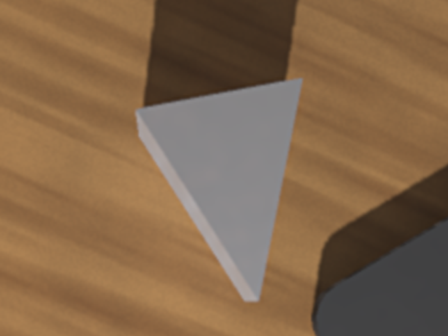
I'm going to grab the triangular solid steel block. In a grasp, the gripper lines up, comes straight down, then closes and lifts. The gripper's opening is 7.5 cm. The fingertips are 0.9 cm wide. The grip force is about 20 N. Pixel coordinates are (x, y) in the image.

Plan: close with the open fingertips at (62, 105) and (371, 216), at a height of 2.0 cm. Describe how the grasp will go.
It's held firmly, and lifts cleanly.
